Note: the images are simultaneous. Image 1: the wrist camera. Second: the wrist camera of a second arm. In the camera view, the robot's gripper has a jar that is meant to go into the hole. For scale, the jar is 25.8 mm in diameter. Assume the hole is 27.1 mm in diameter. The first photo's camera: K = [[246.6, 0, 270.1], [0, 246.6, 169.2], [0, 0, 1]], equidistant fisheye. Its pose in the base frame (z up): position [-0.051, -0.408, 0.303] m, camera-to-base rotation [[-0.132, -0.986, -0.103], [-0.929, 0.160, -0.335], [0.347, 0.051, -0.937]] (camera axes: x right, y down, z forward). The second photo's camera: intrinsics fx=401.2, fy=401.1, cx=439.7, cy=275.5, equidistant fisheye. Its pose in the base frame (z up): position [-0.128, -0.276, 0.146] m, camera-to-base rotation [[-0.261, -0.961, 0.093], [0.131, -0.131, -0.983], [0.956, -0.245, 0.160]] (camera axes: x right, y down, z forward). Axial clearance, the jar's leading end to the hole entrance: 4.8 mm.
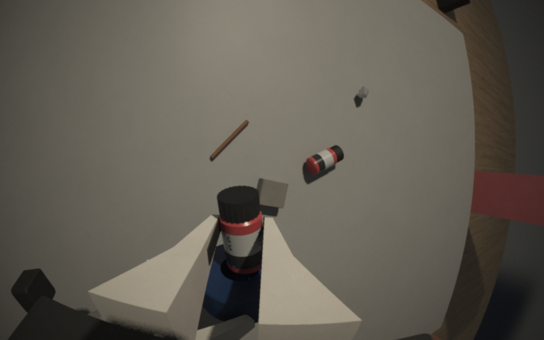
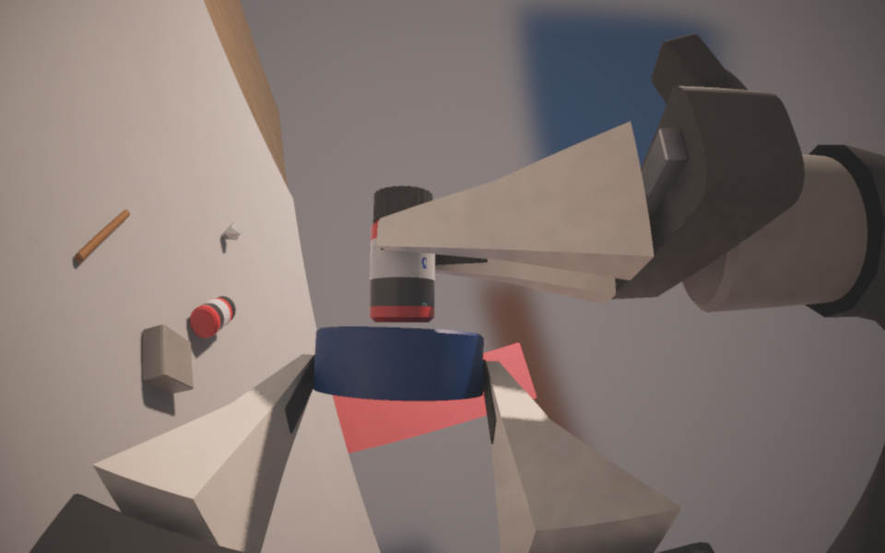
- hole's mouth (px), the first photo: [239, 267]
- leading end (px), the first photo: [246, 263]
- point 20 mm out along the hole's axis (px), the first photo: [239, 245]
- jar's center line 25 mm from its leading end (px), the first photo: [242, 233]
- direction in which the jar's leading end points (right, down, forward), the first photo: [0.05, 0.94, 0.34]
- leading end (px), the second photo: [402, 322]
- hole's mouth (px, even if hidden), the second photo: [396, 333]
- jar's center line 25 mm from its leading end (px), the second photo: [402, 260]
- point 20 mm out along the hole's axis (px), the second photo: [398, 282]
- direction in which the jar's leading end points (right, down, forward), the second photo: [0.01, 0.99, -0.12]
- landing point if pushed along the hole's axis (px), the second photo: [401, 334]
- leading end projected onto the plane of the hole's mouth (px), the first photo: [246, 268]
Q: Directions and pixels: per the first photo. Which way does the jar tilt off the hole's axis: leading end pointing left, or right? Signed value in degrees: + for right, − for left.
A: 5
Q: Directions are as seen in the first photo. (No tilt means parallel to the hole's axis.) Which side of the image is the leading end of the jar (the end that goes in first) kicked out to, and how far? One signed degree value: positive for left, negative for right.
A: -5°
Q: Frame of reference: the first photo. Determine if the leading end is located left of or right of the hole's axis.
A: right
